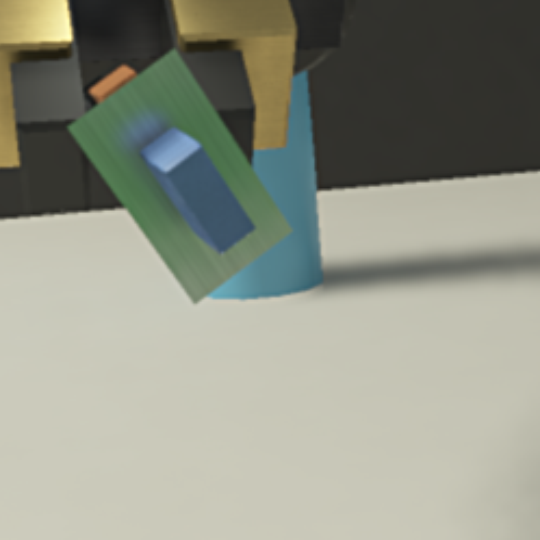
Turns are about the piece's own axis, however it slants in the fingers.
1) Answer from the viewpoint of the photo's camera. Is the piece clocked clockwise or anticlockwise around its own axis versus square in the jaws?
anticlockwise
